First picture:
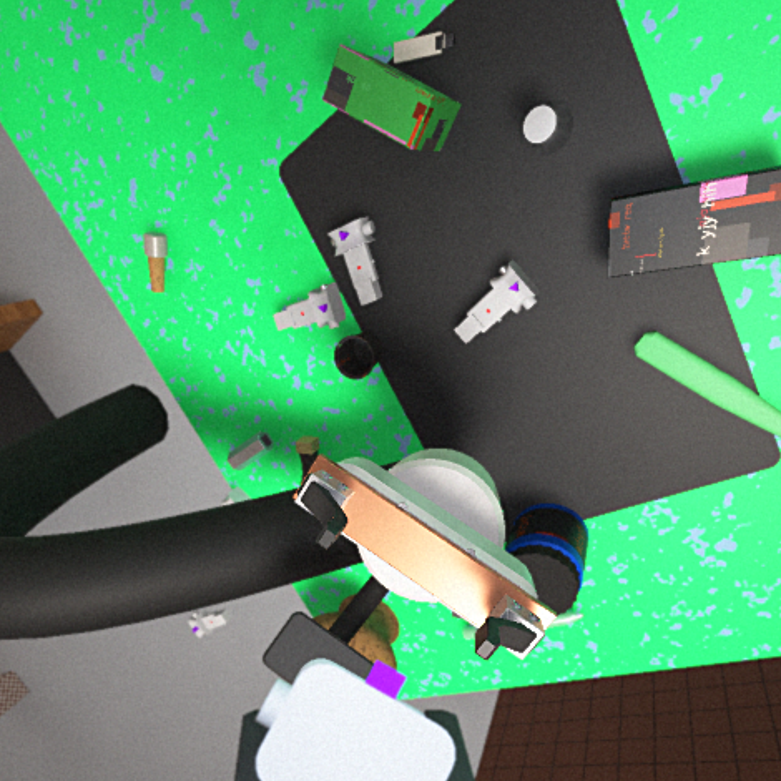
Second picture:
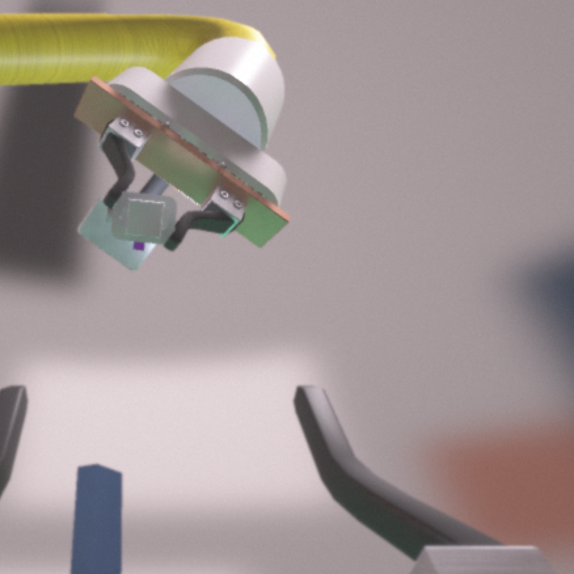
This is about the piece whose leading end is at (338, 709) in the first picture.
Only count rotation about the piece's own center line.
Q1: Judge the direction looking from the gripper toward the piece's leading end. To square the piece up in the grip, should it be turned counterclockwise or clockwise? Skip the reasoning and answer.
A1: counterclockwise

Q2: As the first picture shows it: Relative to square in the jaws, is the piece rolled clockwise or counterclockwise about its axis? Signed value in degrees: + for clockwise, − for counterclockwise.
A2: +29

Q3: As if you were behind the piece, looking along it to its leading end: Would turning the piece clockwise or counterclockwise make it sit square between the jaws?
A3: counterclockwise

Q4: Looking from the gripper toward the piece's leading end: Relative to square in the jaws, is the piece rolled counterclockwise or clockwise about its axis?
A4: clockwise
